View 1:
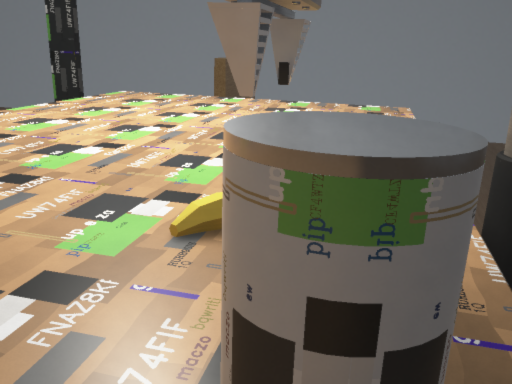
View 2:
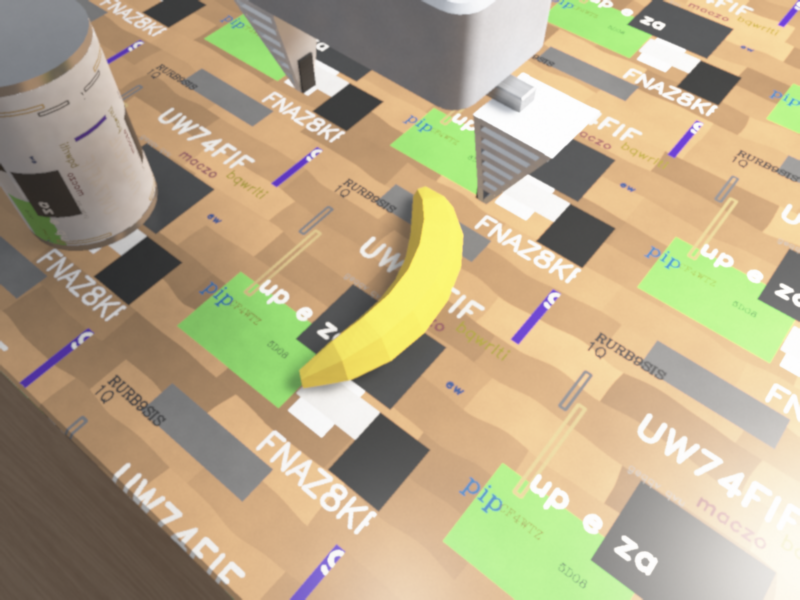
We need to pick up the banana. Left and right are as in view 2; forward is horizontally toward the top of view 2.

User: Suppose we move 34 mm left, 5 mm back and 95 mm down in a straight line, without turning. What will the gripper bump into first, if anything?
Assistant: The banana
